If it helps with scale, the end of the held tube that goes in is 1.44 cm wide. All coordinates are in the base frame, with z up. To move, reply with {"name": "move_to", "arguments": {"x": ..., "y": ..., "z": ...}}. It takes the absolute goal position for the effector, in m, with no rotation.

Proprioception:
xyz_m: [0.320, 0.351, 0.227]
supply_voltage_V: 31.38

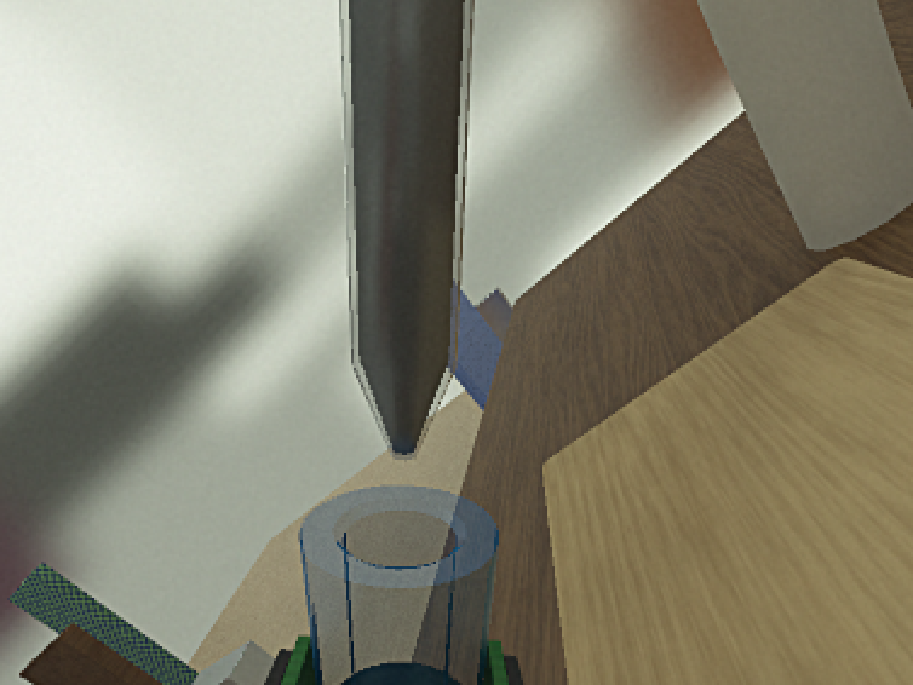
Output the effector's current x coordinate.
0.320 m

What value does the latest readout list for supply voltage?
31.38 V
